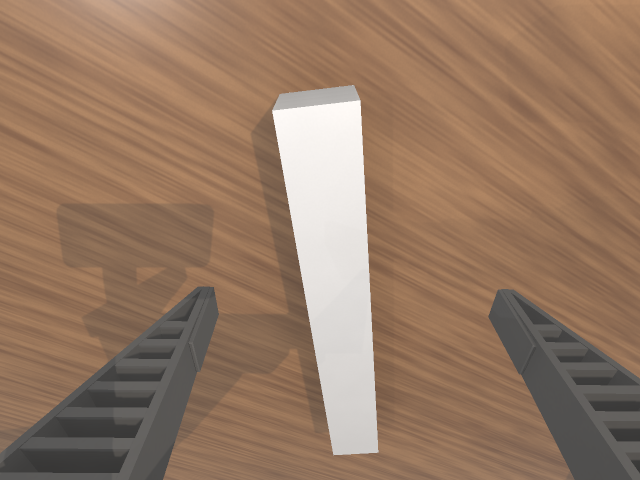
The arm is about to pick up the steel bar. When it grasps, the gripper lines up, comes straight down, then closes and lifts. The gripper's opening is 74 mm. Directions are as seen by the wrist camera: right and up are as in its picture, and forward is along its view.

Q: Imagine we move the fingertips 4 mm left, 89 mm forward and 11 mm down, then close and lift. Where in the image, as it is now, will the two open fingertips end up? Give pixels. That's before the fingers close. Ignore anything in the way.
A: (258, 294) and (403, 295)

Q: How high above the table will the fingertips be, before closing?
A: 21 mm

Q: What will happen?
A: It swings in the fingers, since they grip too far from its center of mass.
